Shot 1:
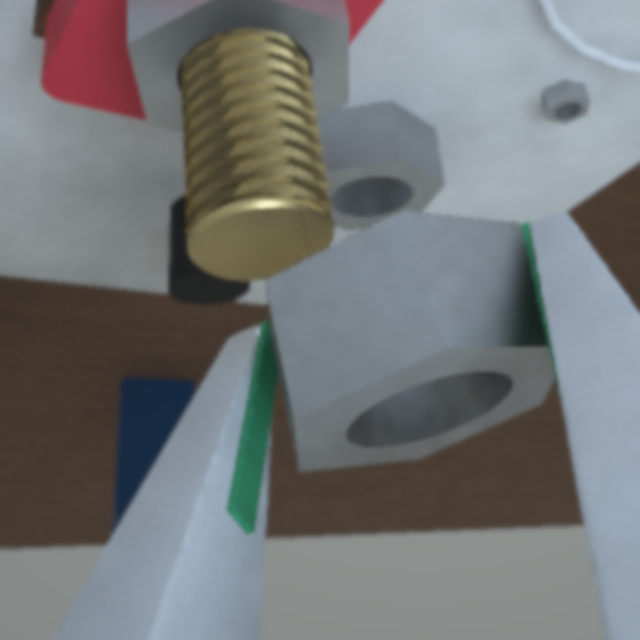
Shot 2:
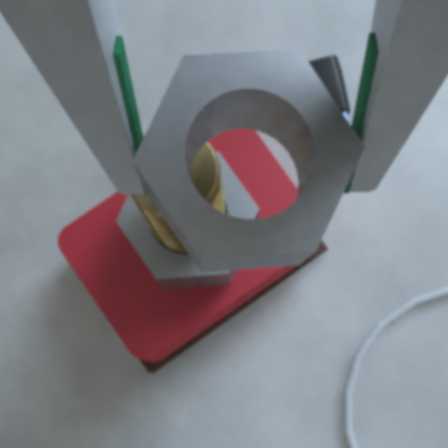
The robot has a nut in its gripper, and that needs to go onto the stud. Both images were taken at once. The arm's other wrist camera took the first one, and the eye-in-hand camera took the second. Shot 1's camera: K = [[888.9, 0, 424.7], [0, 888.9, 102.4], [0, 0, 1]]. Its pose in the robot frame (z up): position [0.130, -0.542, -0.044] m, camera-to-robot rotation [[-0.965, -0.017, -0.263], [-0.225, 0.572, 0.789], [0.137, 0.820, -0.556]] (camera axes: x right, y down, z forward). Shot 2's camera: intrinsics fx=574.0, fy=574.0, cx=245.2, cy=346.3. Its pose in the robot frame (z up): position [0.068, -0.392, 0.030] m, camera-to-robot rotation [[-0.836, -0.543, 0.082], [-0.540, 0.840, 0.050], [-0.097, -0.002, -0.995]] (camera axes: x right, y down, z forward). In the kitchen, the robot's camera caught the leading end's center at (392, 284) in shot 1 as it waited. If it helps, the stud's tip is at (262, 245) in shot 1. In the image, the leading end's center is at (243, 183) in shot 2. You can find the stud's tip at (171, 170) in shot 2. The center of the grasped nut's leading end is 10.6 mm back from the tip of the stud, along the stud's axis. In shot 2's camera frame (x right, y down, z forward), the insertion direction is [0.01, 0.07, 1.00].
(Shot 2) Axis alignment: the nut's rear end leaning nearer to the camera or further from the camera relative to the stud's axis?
nearer
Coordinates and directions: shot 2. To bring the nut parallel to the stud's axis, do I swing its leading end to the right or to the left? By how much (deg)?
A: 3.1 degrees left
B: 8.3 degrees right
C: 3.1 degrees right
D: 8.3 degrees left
C
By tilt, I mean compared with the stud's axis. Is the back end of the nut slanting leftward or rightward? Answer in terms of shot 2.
It slants rightward.
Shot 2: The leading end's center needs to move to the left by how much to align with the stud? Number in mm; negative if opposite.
15.9
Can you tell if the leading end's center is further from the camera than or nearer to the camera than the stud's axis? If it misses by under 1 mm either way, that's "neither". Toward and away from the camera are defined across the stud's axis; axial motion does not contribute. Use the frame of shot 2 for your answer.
nearer
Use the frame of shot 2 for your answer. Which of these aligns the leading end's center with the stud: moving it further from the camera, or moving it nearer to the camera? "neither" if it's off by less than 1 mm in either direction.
further
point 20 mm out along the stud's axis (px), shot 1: (274, 363)
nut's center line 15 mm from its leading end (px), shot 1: (420, 375)
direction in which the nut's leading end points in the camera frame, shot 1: [-0.29, -0.77, 0.58]
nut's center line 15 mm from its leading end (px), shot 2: (248, 162)
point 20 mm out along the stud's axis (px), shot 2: (158, 135)
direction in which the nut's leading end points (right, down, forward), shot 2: [-0.07, -0.01, 1.00]
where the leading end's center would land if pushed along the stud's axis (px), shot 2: (244, 198)
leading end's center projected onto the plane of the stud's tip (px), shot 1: (381, 226)
